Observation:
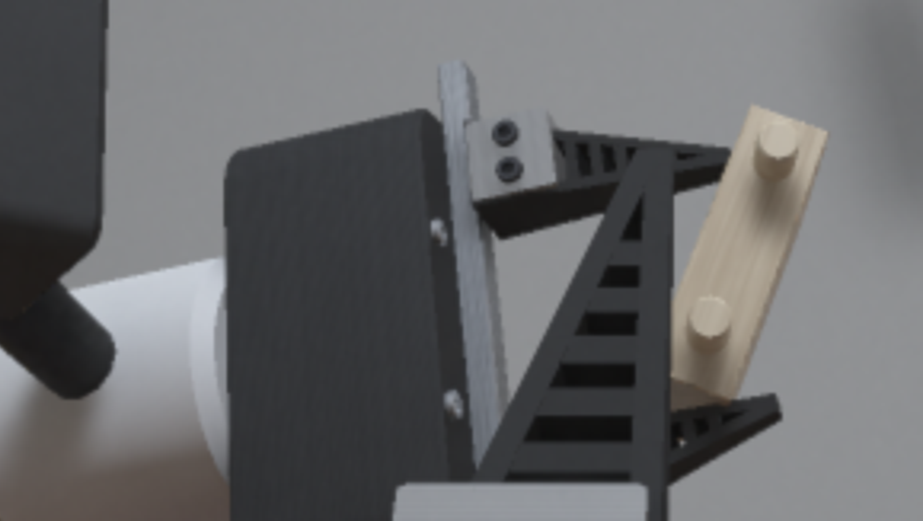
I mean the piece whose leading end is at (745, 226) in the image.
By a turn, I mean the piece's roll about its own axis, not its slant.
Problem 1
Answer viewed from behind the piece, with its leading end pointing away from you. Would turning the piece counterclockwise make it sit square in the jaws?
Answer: no
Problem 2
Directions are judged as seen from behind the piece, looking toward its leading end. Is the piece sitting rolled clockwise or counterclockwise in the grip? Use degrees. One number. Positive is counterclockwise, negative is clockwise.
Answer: +29
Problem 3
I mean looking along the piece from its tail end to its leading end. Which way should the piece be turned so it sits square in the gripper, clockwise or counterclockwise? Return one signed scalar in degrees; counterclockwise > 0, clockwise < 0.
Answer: -29
